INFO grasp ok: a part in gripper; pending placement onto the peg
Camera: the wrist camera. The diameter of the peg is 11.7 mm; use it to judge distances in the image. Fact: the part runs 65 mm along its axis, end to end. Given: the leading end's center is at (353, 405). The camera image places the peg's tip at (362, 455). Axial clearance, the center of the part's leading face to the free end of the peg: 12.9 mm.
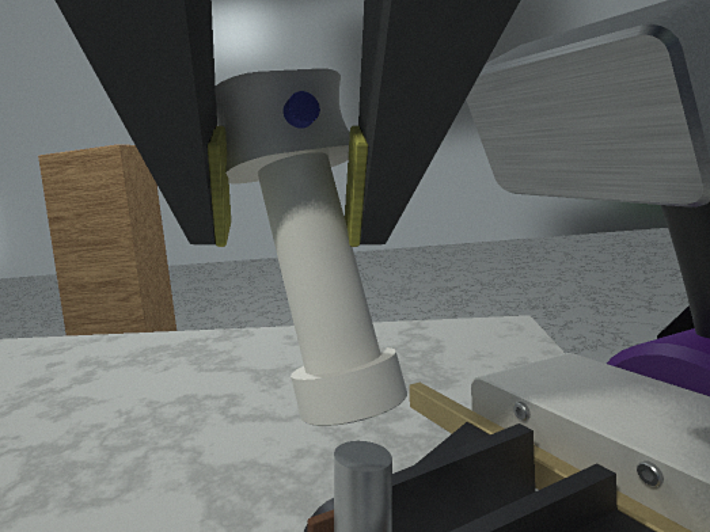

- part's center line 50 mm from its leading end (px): (290, 157)
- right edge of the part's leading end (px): (407, 393)
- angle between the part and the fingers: 39°
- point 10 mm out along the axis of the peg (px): (362, 406)
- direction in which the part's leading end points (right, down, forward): [0.24, 0.96, -0.16]
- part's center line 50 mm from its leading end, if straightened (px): (354, 142)
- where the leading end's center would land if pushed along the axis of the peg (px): (353, 472)
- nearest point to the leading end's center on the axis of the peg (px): (362, 392)

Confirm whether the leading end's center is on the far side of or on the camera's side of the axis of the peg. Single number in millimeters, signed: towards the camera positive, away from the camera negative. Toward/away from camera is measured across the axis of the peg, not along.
+6.5

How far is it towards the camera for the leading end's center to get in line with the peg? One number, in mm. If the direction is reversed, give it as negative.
-6.5

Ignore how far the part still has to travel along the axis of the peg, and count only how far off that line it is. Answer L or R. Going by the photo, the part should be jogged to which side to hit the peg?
R

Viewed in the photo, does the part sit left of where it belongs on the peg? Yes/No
Yes

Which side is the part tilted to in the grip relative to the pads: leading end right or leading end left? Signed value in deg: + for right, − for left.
+14

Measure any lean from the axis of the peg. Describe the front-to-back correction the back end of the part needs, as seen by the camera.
Leaning toward the camera

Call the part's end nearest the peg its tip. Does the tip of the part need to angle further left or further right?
Further left

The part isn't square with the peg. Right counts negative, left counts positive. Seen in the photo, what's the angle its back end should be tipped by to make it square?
-15°
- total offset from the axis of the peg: 6.8 mm
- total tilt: 17°
